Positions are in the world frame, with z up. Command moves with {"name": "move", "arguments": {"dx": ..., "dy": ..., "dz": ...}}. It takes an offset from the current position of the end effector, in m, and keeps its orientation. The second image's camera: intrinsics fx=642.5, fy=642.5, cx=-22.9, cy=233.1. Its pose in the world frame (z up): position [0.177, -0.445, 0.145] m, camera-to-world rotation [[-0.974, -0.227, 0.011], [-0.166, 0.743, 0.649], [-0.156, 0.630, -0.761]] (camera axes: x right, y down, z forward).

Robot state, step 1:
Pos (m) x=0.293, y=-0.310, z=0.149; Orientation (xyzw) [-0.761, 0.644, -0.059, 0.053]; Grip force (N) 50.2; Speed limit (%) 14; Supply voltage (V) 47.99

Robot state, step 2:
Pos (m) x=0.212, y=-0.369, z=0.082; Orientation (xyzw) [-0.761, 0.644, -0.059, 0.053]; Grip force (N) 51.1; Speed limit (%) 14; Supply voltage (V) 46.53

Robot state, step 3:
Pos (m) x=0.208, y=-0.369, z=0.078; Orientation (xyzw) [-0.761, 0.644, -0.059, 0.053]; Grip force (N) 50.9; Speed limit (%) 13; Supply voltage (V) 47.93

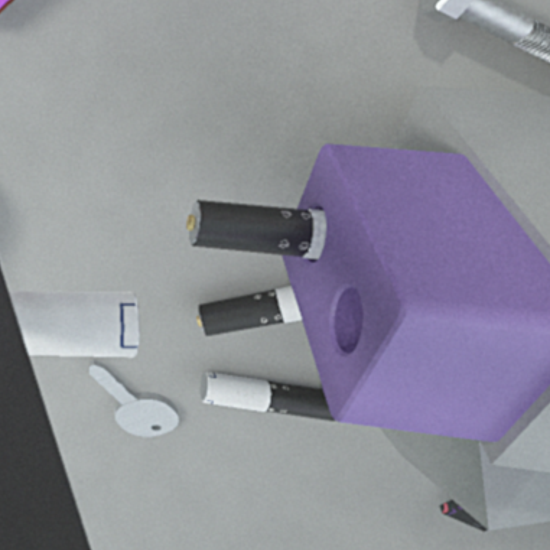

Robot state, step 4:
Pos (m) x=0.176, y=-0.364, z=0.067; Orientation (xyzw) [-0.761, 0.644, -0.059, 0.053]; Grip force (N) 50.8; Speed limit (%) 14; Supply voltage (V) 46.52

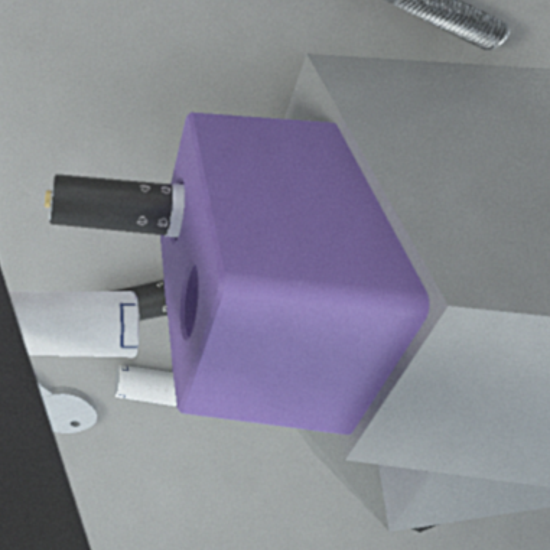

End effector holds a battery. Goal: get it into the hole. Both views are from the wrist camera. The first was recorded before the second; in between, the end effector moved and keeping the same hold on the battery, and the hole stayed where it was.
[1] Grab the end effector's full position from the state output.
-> x=0.176, y=-0.364, z=0.067

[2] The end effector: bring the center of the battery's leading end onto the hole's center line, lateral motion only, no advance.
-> {"name": "move", "arguments": {"dx": 0.000, "dy": 0.000, "dz": -0.007}}

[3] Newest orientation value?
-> [-0.761, 0.644, -0.059, 0.053]
